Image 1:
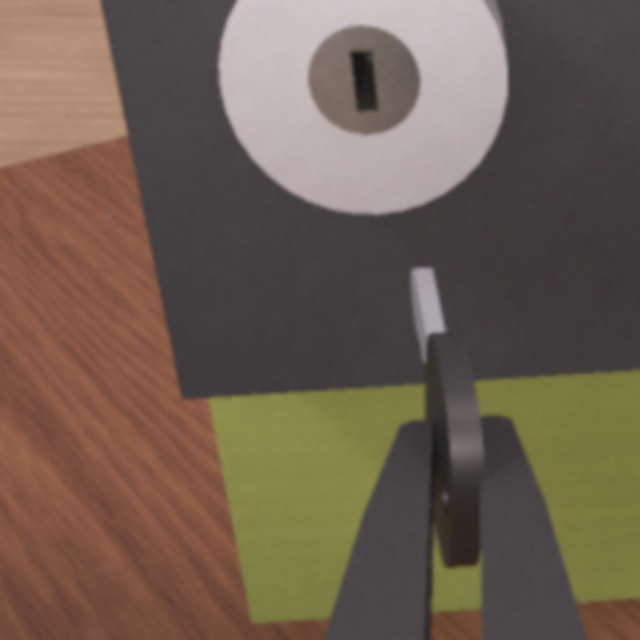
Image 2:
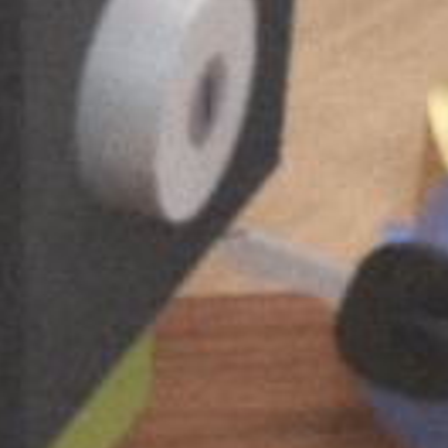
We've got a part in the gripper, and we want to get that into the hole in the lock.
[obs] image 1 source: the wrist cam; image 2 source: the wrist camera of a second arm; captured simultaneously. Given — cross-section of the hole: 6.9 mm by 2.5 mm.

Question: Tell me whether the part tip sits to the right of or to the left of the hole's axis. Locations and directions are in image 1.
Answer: right
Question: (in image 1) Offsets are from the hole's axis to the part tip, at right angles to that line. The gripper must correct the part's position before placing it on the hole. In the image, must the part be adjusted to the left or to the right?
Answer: To the left
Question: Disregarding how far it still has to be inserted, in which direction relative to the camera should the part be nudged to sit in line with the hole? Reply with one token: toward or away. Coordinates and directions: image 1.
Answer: toward
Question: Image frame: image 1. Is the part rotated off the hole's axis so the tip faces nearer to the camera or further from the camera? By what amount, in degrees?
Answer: 11 degrees nearer
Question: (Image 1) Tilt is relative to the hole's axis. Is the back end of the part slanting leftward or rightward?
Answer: It slants rightward.
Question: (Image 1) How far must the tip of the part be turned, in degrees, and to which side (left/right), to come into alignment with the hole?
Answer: 9 degrees, right
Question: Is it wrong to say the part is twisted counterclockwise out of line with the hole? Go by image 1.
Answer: Yes
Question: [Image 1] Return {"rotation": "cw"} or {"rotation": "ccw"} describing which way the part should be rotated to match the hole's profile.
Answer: {"rotation": "ccw"}
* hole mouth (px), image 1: (364, 81)
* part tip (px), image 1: (419, 275)
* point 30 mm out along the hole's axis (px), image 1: (343, 180)
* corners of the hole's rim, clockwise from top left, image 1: (349, 51), (372, 49), (378, 110), (356, 111)
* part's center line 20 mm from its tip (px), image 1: (440, 387)
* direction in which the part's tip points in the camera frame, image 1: [-0.17, -0.66, 0.74]
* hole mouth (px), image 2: (207, 100)
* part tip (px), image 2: (219, 242)
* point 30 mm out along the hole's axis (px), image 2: (426, 157)
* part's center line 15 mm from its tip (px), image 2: (320, 283)
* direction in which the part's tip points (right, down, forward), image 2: [-0.92, -0.38, 0.08]
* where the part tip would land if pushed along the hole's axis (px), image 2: (209, 239)
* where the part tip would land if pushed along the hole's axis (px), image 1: (420, 269)
